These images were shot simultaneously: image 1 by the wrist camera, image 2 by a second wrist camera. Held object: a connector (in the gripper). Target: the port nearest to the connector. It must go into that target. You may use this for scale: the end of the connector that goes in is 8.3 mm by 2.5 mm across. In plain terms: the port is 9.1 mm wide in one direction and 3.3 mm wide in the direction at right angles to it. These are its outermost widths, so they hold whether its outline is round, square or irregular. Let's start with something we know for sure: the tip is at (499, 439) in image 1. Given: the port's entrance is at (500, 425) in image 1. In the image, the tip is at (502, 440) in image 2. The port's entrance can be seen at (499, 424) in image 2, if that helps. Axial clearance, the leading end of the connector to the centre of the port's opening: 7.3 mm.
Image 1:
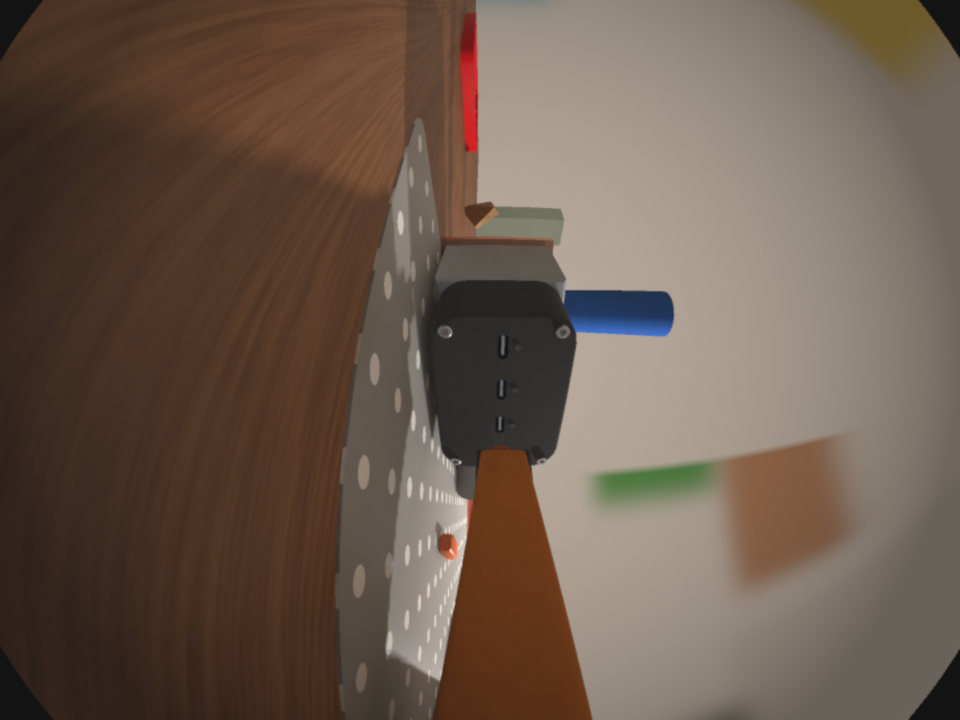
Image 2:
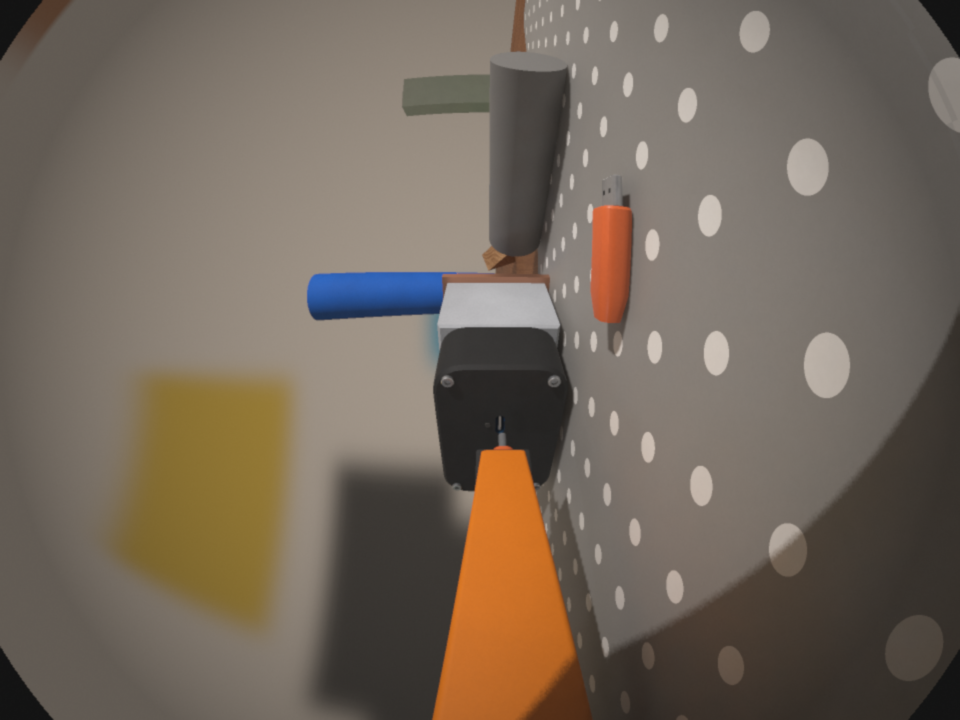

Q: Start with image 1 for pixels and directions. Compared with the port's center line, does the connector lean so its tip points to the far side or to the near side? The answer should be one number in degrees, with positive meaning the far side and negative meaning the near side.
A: -1
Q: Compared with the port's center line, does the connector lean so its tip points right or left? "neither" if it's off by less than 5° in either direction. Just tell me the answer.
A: neither
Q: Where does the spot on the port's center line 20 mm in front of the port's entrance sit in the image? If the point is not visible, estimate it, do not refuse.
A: (501, 469)
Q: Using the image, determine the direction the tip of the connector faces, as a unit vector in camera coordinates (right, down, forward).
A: [0.01, -0.57, 0.82]
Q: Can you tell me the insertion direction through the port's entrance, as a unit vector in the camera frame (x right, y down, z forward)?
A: [0.01, -0.56, 0.83]
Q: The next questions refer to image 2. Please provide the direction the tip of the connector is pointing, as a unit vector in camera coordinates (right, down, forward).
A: [0.01, -0.55, 0.83]
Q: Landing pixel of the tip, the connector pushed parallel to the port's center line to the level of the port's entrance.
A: (501, 425)
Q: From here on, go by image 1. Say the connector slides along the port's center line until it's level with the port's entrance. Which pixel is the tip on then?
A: (498, 424)
